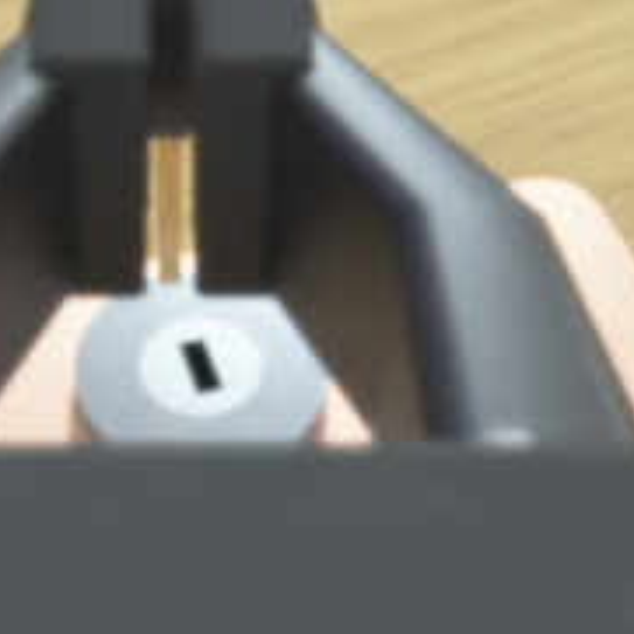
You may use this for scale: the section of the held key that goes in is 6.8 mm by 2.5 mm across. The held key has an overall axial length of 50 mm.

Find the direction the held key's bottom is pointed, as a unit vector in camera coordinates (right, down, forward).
[0.00, 0.78, 0.63]
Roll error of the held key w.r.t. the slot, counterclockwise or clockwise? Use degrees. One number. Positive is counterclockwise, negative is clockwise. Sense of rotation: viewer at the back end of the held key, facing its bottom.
-16
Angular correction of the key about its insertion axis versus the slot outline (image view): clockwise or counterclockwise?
counterclockwise
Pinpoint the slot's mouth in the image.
[200, 366]
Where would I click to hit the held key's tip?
[169, 278]
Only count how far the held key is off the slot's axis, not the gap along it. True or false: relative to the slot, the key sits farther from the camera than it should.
True
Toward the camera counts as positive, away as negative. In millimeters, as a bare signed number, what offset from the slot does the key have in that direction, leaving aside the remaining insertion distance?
-3.6
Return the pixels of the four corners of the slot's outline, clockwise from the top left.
[176, 343], [204, 336], [225, 389], [197, 396]
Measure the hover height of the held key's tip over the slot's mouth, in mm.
9.4 mm
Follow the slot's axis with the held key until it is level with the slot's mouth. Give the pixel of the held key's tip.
[168, 339]
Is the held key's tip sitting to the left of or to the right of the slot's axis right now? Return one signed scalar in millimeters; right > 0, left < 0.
-3.4
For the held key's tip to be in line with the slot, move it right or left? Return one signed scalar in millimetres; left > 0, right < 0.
-3.4
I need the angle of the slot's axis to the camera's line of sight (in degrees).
40°
